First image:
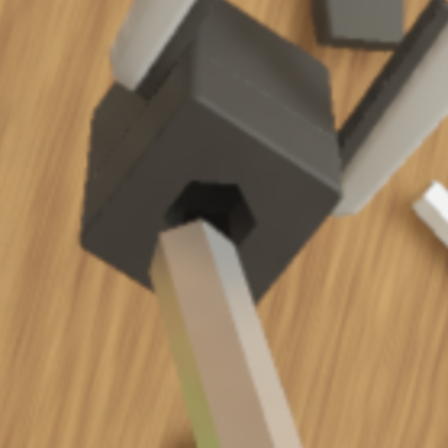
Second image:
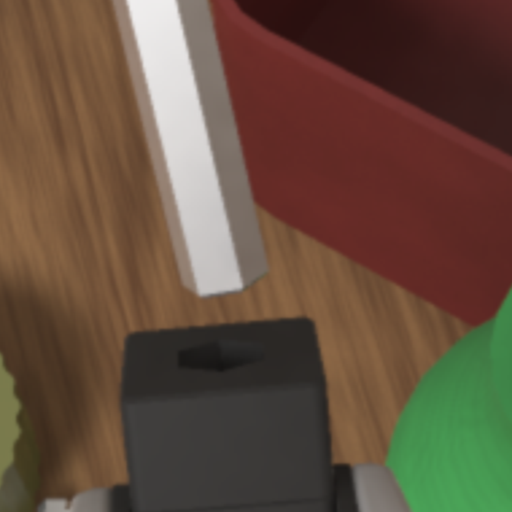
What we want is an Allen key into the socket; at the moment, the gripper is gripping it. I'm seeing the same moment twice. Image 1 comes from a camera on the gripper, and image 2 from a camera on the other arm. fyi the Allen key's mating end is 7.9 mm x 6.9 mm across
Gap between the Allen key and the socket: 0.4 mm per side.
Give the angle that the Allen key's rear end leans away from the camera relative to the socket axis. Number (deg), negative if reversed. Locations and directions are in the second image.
-4
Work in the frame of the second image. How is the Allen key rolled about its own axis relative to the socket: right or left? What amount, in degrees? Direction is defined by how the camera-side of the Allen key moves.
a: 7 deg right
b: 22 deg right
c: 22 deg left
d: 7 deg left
b
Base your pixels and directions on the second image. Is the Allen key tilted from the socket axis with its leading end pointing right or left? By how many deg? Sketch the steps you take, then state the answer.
Leading end at (226, 282)
20 mm back along its center line: (176, 69)
If it were straight, that would be at (206, 60)
The difference has a component of 31.1 px left
At about 11.67 px/mm, that's 31.1 / 11.67 = 2.7 mm
Its rear end leans asin(2.7 / 20) = 8° that way, so its leading end points right
Answer: Right, 8 deg
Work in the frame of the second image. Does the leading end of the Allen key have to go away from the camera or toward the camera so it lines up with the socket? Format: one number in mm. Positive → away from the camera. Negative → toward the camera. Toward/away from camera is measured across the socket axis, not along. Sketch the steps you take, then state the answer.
The second image: leading end at (226, 282), socket at (220, 355)
The first image: leading end at (190, 256), socket at (210, 219)
Let g be the gap along the axis, d the offset away from the second image's camera, and s the offset to the right in the second image
s ≈ 1.1 mm
In the second image it looks 6.4 mm out along the axis: 0.95 g + 0.32 d = 6.4
In the first image it looks 3.3 mm out along the axis: 0.44 g + 0.74 d - 0.51 s = 3.3
Solving: g = 6.2 mm, d = 1.5 mm
Answer: -1.5
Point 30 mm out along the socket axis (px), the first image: (210, 380)
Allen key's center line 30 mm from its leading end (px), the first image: (243, 430)
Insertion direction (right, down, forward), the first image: [0.02, -0.49, 0.87]
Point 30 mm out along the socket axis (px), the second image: (189, 22)
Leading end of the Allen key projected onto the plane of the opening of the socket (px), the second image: (232, 348)
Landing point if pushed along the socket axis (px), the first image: (190, 225)
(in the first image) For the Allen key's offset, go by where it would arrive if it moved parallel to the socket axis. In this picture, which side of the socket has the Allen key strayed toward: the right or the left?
It has strayed toward the left.
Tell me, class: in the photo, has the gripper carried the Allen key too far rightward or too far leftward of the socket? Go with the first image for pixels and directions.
It has carried it too far leftward.
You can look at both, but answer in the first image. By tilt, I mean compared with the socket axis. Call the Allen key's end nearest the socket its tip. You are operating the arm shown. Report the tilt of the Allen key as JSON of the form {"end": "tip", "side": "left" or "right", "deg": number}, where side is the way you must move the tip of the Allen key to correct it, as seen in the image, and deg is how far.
{"end": "tip", "side": "right", "deg": 9}
